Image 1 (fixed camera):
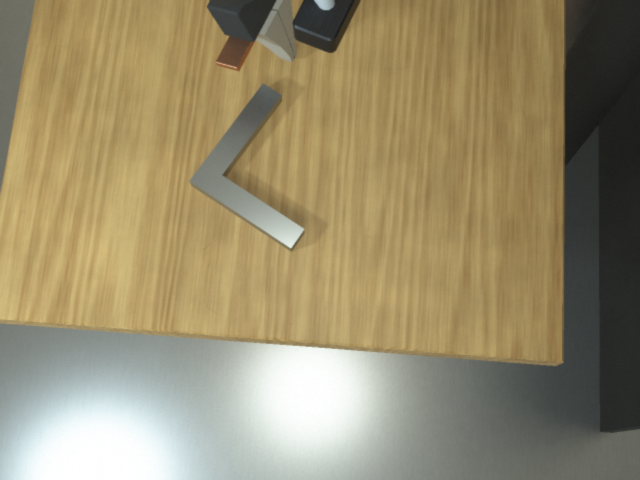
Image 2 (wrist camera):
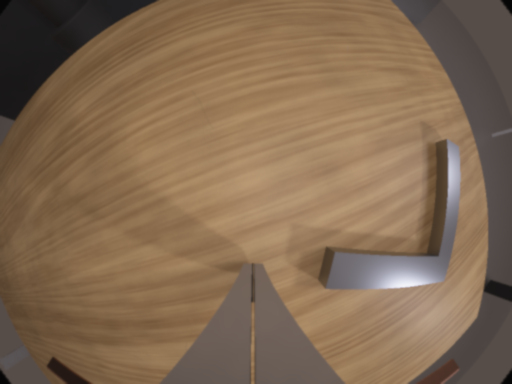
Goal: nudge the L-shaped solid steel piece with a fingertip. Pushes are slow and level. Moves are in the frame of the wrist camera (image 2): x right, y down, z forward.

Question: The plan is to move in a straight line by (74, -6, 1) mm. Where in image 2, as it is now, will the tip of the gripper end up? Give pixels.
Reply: (373, 251)

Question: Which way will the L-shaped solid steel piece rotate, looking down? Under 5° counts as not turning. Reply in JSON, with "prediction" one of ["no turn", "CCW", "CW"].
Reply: {"prediction": "no turn"}
